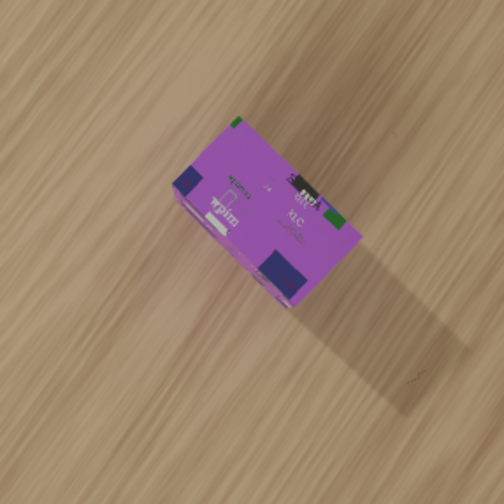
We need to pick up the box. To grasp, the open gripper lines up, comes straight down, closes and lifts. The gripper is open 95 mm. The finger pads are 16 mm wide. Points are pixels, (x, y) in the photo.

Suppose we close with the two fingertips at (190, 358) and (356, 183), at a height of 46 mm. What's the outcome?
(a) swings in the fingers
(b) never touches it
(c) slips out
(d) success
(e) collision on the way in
d
